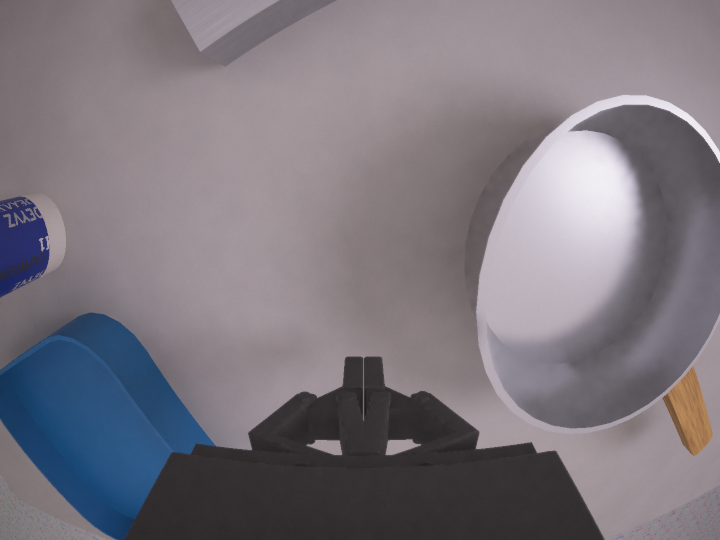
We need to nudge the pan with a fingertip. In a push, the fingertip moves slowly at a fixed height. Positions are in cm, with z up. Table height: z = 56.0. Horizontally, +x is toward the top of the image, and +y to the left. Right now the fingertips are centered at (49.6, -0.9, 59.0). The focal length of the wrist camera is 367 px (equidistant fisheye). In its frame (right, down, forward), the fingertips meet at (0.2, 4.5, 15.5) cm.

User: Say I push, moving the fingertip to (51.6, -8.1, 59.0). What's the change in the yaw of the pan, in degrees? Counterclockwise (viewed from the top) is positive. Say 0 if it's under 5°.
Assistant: 0
